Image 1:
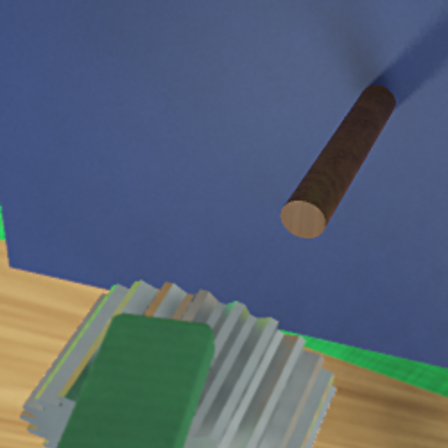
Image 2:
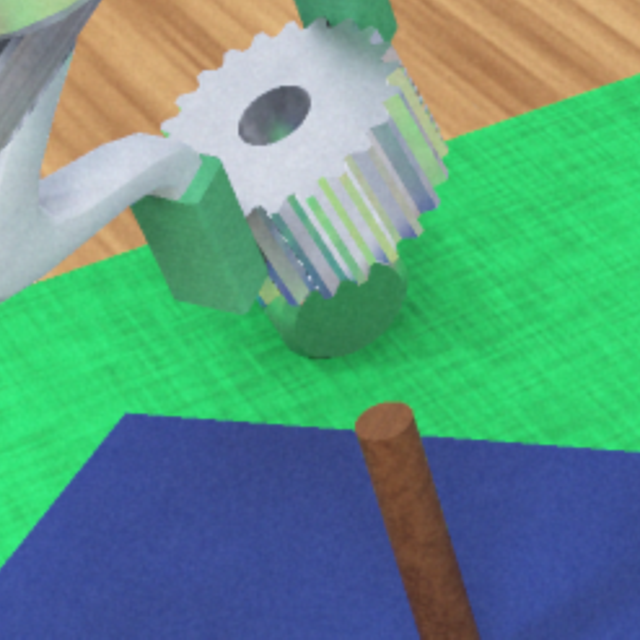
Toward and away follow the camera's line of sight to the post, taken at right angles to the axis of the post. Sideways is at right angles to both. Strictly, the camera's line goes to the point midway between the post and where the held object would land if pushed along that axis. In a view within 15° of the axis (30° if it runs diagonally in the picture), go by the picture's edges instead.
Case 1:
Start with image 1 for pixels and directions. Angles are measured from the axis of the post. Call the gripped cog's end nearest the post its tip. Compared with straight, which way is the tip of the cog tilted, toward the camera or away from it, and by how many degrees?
Toward the camera, 17°

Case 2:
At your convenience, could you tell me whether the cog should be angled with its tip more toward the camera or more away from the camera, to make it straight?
Away

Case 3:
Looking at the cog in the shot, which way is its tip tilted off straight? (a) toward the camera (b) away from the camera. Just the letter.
a

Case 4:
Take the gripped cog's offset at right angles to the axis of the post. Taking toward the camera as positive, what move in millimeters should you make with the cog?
-1.2 mm
